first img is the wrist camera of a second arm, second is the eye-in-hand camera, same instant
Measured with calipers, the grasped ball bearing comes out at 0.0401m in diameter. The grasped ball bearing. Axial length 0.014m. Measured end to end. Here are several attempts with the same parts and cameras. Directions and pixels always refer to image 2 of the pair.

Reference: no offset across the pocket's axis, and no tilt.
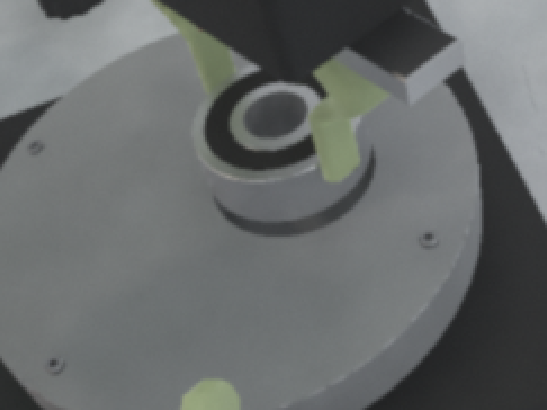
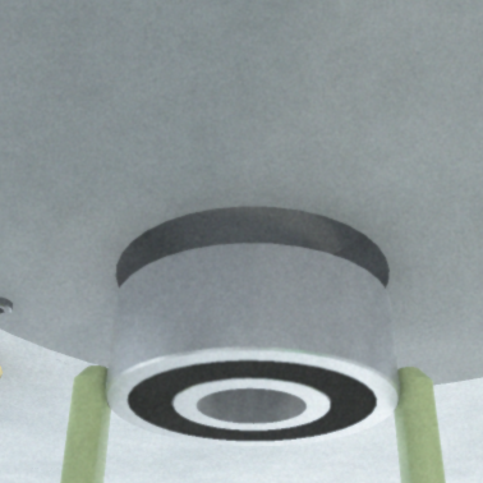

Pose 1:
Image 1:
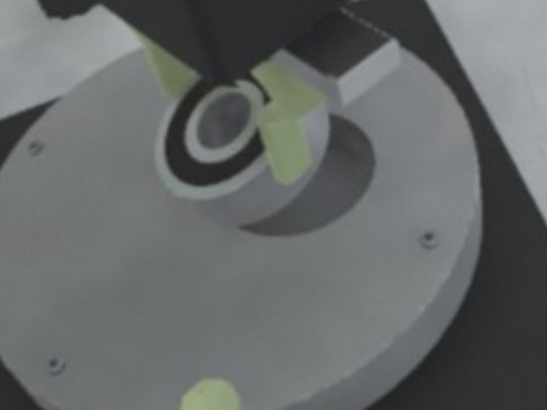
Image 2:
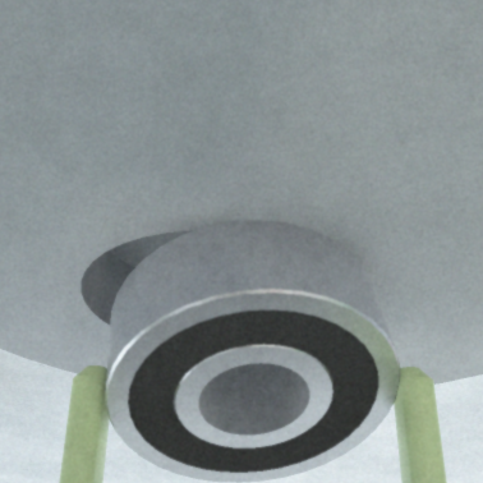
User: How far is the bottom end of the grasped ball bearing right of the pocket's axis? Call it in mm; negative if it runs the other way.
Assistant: 5.8
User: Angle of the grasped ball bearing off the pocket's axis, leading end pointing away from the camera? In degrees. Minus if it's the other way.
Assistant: 20
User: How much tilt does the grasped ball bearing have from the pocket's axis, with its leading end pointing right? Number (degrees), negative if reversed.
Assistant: -5
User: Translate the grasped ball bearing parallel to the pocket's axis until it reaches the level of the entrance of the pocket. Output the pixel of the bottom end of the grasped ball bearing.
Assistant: (244, 286)

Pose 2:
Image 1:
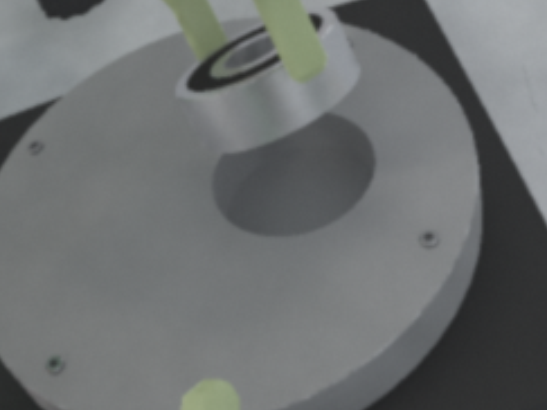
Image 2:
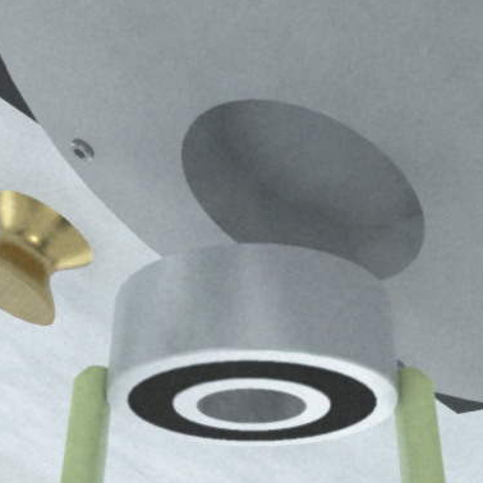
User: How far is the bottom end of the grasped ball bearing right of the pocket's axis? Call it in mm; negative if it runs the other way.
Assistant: 1.9
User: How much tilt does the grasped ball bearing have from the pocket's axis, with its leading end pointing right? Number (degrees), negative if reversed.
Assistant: -24
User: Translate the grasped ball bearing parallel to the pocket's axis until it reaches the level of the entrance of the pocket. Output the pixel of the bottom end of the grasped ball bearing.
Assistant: (303, 216)

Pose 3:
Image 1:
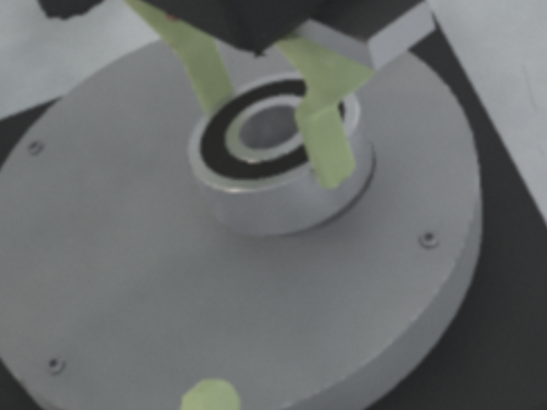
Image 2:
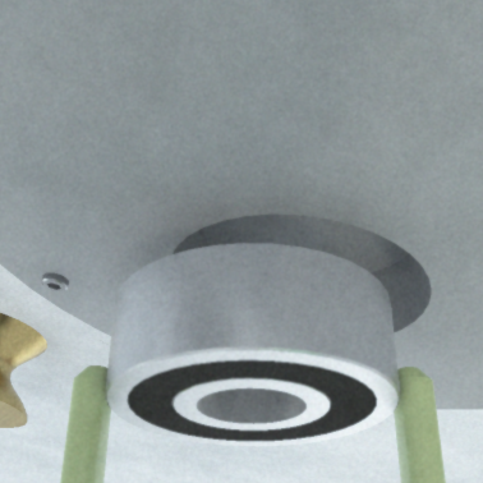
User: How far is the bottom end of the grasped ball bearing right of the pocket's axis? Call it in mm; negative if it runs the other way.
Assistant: -6.2
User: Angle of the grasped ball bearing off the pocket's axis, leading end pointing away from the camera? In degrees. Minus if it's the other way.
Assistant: 0
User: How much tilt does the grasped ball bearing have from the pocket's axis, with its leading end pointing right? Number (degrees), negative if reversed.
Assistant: -8
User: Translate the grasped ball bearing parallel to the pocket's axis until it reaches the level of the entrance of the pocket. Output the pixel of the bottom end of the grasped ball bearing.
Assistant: (258, 272)

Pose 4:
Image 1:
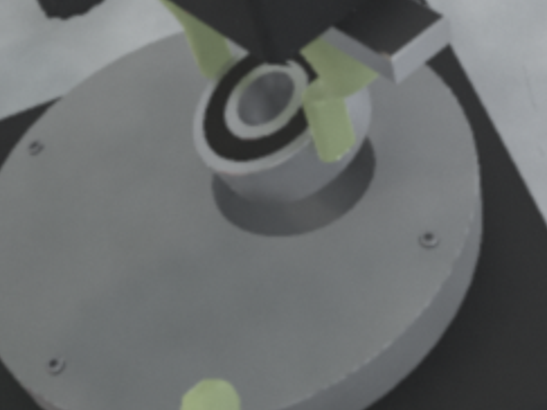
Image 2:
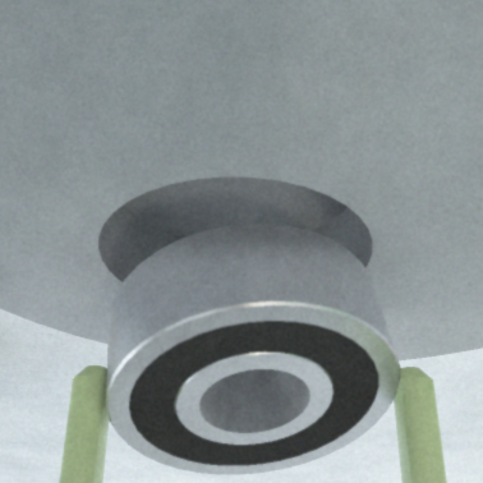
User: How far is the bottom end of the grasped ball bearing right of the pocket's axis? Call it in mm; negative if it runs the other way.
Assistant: 1.4
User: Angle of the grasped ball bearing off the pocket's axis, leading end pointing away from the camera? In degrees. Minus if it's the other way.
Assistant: 17
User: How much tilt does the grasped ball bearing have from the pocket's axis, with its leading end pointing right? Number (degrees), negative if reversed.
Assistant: -7
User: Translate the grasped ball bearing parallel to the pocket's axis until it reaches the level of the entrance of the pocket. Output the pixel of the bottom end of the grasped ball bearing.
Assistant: (243, 270)

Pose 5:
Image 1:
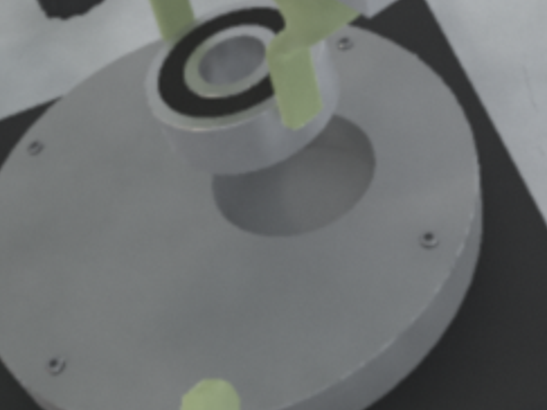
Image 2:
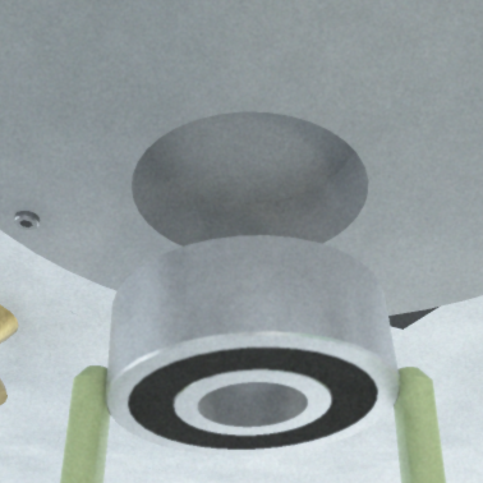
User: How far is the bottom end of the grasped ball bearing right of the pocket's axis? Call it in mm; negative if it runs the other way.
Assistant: -0.1
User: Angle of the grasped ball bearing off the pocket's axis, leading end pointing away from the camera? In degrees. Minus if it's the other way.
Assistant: 4
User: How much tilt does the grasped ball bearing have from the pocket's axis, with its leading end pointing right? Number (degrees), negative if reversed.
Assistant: -3
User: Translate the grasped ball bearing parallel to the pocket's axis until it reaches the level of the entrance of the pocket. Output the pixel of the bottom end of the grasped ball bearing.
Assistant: (248, 178)
